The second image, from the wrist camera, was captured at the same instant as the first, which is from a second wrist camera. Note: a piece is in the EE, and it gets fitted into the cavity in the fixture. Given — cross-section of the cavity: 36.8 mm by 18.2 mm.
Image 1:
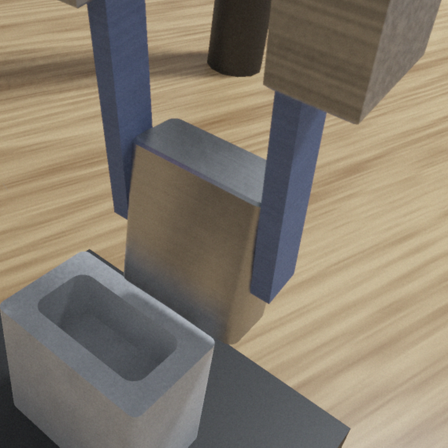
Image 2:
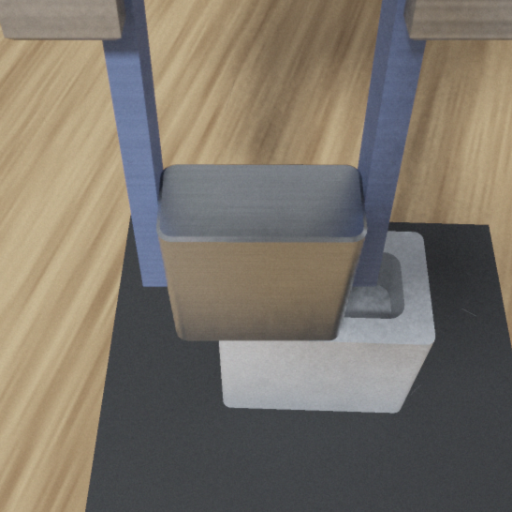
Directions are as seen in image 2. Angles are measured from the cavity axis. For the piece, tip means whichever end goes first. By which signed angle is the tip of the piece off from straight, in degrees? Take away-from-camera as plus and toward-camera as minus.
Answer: +2°

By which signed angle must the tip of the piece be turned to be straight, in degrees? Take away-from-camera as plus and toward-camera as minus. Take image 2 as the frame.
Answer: -2°

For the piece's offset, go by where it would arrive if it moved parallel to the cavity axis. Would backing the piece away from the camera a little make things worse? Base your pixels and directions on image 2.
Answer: No

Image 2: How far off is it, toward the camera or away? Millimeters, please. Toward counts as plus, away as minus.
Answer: +15 mm

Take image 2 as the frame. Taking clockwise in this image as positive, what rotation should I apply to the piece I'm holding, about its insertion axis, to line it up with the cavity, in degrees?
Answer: +2°

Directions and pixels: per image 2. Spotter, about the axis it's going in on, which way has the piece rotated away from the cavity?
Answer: Counterclockwise

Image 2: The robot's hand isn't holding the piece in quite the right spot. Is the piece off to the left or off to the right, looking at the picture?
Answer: It's off to the left.

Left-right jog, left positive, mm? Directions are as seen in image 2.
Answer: -14 mm

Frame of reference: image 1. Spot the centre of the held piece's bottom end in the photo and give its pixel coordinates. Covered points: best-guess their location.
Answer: (192, 295)

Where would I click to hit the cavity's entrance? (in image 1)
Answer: (106, 323)

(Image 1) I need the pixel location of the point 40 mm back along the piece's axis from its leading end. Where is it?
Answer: (215, 158)

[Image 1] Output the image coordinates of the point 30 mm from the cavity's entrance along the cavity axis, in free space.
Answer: (107, 235)

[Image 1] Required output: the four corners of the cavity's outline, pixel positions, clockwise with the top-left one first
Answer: (31, 305), (83, 270), (183, 342), (134, 387)

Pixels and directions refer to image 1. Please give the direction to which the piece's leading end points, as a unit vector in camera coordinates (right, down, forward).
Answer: [-0.12, 0.79, 0.61]

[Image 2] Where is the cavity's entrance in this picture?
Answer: (324, 282)

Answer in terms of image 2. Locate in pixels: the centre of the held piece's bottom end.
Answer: (257, 307)

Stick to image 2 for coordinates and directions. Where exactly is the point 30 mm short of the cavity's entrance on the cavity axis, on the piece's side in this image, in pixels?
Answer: (338, 207)

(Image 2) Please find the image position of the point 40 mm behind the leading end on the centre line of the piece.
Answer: (261, 200)

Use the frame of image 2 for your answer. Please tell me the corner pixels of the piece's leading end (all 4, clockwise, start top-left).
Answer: (181, 278), (333, 278), (337, 339), (178, 339)

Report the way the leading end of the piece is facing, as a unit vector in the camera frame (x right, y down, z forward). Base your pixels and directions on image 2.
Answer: [0.00, 0.53, 0.85]

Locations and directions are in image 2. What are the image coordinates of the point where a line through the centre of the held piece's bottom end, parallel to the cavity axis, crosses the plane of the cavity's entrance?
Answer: (257, 333)

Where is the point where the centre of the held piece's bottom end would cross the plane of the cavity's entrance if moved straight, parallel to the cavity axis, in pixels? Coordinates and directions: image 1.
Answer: (187, 326)

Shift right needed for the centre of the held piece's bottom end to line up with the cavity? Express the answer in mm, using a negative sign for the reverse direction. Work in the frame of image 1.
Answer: -21

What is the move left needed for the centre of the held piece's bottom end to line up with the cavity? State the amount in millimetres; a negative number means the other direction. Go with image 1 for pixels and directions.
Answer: 21

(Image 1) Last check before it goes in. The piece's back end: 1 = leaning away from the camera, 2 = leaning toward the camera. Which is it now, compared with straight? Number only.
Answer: 1

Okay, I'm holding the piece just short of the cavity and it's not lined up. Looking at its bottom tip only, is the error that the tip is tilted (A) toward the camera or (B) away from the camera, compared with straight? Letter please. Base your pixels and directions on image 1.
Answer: A
